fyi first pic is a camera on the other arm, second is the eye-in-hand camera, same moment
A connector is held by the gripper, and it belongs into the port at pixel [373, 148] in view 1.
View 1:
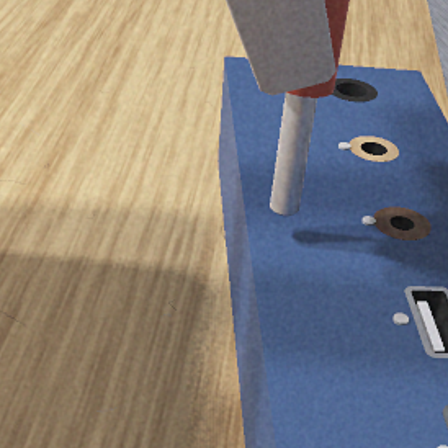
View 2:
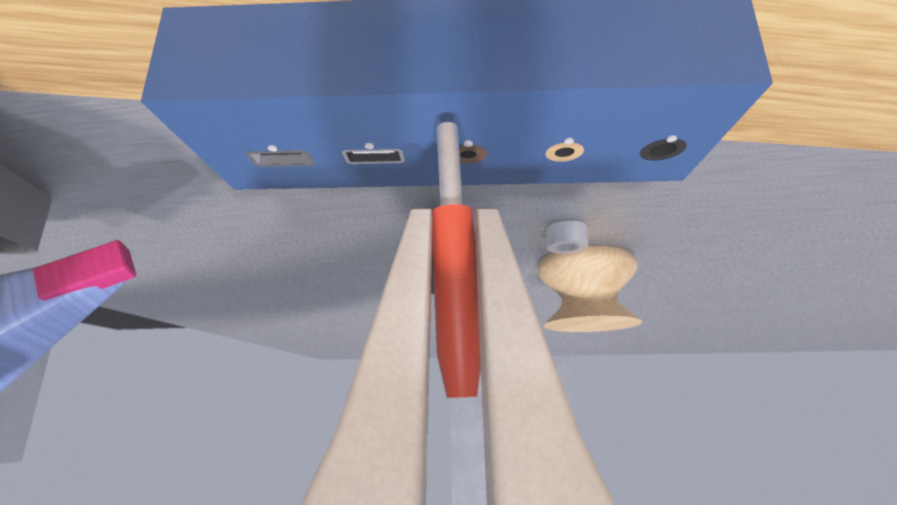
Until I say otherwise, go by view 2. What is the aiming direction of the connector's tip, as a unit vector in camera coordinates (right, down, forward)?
[-0.05, -0.96, 0.29]

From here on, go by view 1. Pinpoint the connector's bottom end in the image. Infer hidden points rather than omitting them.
(283,211)

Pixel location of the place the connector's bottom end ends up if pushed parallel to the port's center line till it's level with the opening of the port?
(280,235)

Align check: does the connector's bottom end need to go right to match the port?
Yes

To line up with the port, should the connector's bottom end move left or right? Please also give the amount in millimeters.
11.8 mm right

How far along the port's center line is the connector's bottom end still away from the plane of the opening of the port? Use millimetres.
4.0 mm

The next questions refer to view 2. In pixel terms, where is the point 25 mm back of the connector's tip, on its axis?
(453,249)

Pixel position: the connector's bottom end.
(447,125)

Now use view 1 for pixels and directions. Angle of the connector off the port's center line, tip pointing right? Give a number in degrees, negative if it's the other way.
-1.2

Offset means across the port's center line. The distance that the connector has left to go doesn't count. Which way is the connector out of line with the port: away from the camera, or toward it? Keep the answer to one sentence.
It is out of line toward the camera.

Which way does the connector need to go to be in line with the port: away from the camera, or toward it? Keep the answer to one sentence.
It needs to go away from the camera.

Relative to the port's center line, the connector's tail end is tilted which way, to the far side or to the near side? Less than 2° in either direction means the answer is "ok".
Far side

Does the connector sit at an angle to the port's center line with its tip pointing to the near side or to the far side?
Near side

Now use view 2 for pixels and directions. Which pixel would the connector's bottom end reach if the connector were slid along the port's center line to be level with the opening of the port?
(447,107)

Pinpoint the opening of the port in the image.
(564,152)

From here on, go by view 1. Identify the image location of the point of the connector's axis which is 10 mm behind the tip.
(294,144)
